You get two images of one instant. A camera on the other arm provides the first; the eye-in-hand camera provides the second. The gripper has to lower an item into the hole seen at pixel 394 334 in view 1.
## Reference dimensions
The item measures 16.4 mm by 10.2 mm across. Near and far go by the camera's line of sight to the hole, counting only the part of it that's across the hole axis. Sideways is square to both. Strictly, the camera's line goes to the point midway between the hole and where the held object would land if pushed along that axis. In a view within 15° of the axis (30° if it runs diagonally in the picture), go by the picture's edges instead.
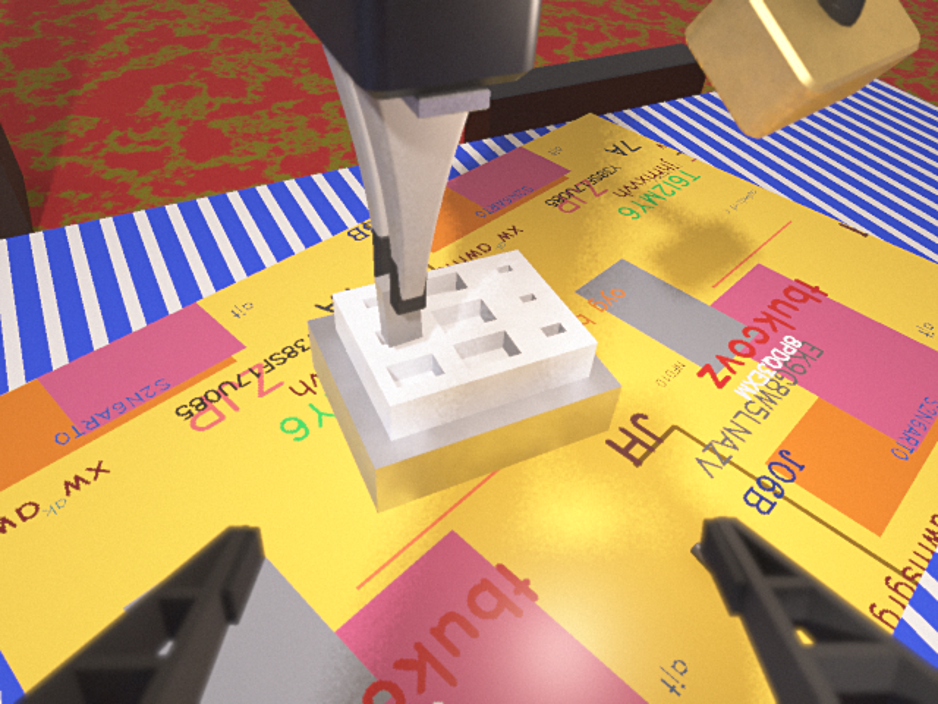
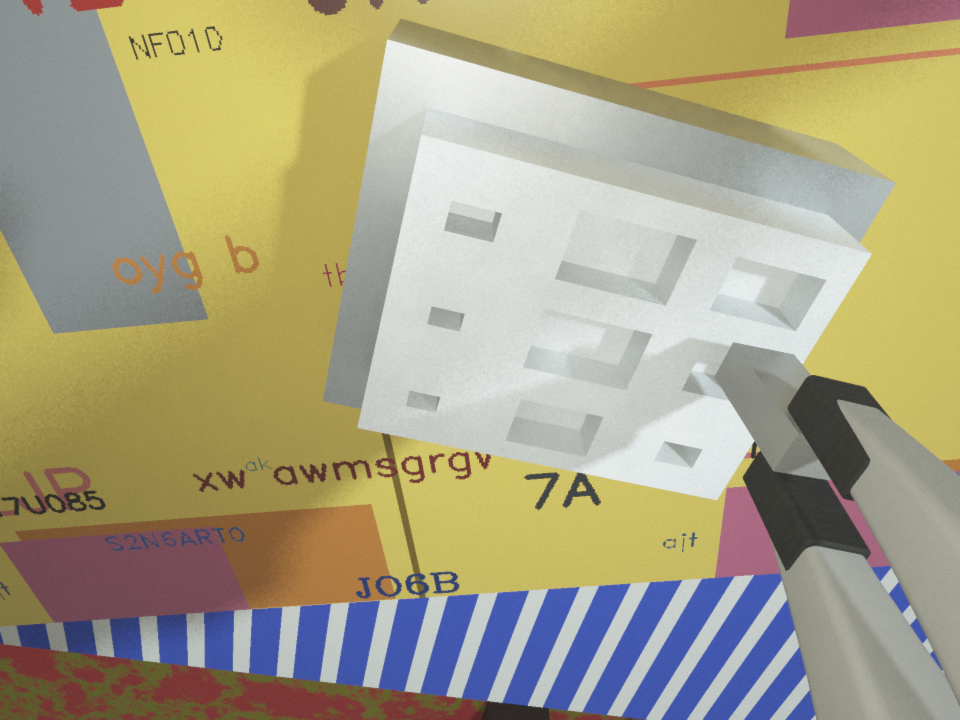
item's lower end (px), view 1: (401, 335)
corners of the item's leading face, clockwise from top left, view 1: (381, 334), (414, 323), (422, 337), (389, 348)
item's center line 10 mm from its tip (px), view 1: (400, 319)
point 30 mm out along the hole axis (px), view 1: (393, 284)
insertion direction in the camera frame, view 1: [-0.06, 0.72, 0.69]
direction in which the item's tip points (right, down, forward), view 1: [0.00, 0.69, 0.72]
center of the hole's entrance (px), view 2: (719, 381)
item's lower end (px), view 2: (753, 365)
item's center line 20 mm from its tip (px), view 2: (791, 417)
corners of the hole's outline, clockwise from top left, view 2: (698, 358), (758, 371), (739, 403), (681, 390)
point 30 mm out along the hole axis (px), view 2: (758, 458)
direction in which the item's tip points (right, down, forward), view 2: [-0.07, -0.55, 0.83]
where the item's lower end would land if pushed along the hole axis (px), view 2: (741, 345)
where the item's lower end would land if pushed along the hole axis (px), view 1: (402, 349)
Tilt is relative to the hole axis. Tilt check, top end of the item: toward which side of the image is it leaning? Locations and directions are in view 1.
Left
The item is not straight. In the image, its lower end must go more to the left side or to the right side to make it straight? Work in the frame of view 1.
left
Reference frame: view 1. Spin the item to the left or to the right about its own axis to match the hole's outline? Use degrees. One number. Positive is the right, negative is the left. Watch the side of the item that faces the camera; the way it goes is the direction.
0
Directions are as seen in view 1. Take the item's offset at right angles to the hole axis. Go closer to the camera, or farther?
Farther.
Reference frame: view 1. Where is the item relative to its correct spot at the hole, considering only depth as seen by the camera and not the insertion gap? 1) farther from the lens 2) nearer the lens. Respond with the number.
2
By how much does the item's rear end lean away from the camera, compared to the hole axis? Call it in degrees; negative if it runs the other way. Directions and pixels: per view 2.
2
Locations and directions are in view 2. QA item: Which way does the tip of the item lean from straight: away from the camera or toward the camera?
The tip leans 2° toward the camera.
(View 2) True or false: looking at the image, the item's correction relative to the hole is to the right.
False
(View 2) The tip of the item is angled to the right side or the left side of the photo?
It is angled to the left side.
